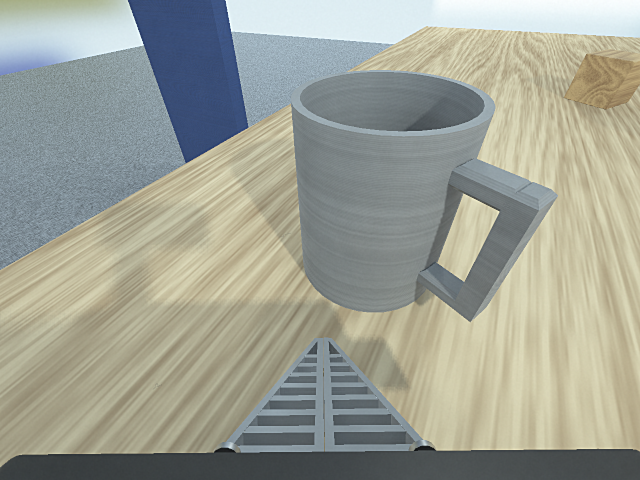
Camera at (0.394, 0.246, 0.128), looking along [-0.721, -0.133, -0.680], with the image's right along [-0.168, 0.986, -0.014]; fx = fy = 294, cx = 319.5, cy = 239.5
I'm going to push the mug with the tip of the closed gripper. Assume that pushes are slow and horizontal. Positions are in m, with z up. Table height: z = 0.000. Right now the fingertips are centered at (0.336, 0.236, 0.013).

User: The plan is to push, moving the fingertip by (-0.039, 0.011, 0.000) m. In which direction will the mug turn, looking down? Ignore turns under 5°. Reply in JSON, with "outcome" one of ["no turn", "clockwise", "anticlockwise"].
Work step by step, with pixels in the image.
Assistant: The push goes from (323, 347) to (357, 279).
In the image, it goes mostly up.
The center of mass is at (382, 210). Projected to the push's height, it's at (376, 248).
The push's line passes through the center of mass.
Pushing up, through the center of mass, slides it with almost no turn.
Answer: {"outcome": "no turn"}

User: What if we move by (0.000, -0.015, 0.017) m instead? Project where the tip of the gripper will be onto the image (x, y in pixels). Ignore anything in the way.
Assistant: (283, 320)

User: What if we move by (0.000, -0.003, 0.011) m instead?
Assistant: (314, 332)

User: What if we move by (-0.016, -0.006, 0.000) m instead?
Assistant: (315, 312)

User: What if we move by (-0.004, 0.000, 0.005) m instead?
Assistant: (324, 333)

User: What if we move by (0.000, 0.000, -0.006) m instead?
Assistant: (323, 354)

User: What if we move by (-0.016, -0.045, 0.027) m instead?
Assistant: (221, 262)
